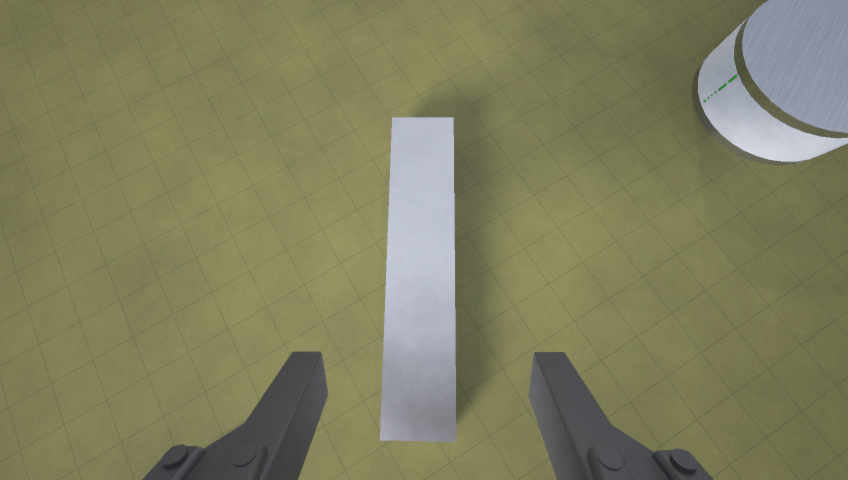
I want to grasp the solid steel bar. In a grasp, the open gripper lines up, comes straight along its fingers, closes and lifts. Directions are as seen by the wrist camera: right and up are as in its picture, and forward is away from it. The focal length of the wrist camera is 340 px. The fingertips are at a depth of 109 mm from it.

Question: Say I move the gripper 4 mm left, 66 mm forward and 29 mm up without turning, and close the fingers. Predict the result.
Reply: It's held firmly, and lifts cleanly.

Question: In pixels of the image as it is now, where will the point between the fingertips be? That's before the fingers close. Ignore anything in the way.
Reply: (418, 266)

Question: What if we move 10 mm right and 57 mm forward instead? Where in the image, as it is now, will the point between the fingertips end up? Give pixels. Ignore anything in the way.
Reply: (446, 328)

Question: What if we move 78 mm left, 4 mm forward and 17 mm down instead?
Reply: (192, 421)

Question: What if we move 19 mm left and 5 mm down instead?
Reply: (368, 391)
